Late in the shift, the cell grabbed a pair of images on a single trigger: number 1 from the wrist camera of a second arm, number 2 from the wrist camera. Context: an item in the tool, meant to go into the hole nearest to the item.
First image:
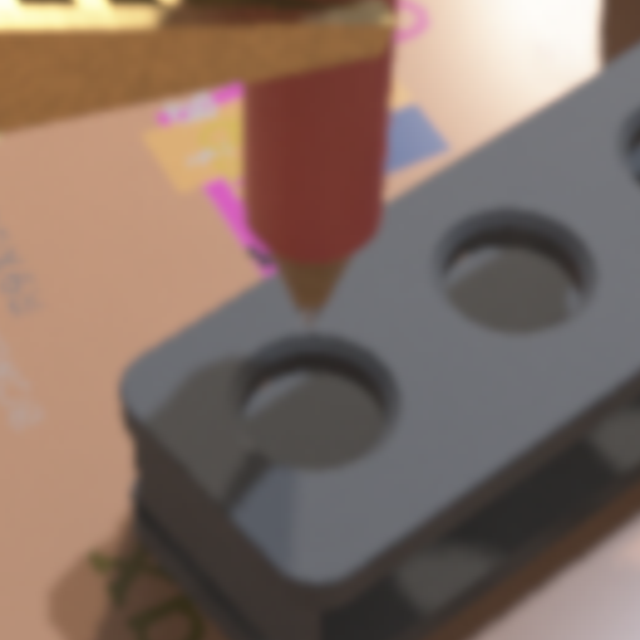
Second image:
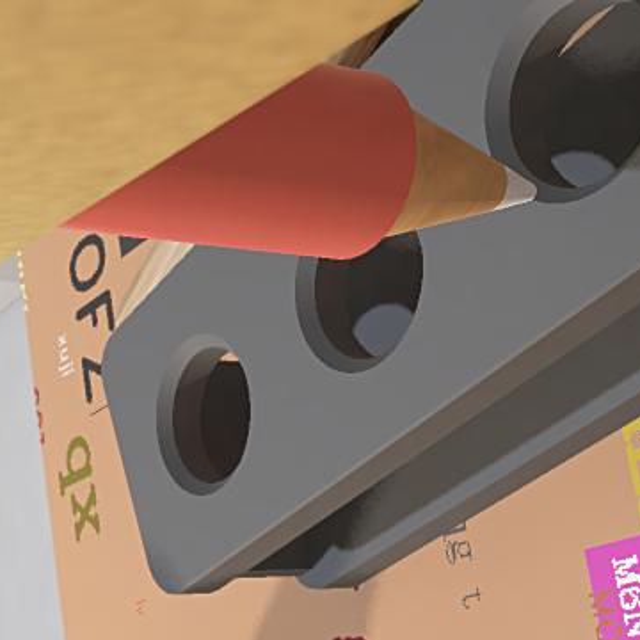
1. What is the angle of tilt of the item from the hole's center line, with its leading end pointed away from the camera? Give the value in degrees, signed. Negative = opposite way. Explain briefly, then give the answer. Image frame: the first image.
If it were straight, the item would be seen about 38° from end-on
It's seen about 37° from end-on
Its rear end leans 38 - 37 = 1° toward the camera, so its leading end points away from the camera
Answer: +1
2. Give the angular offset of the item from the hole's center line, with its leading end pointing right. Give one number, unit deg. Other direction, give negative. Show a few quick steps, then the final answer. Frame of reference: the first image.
Leading end at (309, 322)
30 mm back along its center line: (314, 172)
If it were straight, that would be at (312, 169)
The difference has a component of 1.3 px right
At about 8.38 px/mm, that's 1.3 / 8.38 = 0.2 mm
Its rear end leans asin(0.2 / 30) = 0° that way
Answer: 0
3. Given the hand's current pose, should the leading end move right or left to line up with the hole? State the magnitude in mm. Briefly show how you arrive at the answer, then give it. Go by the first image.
Leading end at (309, 322), hole at (313, 402)
Gap along the axis ≈ 3.5 mm
Pushed straight in, it lands at (308, 338)
Its miss has a component of 6.8 px left
Scale that way ≈ 7.64 px/mm
Offset = 6.8 / 7.64 = 0.9 mm
Answer: right, 0.9 mm
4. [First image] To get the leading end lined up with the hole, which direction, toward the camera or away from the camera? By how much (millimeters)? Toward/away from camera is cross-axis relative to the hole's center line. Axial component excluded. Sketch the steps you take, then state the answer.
The first image: leading end at (309, 322), hole at (313, 402)
The second image: leading end at (529, 192), hole at (570, 89)
Let g be the gap along the axis, d the offset away from the first image's camera, and s the offset to the right in the first image
s ≈ -0.9 mm
In the first image it looks 10.5 mm out along the axis: 0.58 g + 0.81 d = 10.5
In the second image it looks 1.0 mm out along the axis: 0.68 g - 0.07 d + 0.73 s = 1.0
Solving: g = 3.5 mm, d = 10.4 mm
Answer: toward, 10.4 mm
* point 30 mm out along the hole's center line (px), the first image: (318, 255)
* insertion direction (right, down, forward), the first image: [0.00, 0.59, 0.80]
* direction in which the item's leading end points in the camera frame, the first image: [-0.01, 0.59, 0.81]
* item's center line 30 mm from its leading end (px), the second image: (291, 157)
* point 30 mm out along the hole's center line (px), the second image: (336, 48)
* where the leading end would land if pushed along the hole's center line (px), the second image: (554, 195)
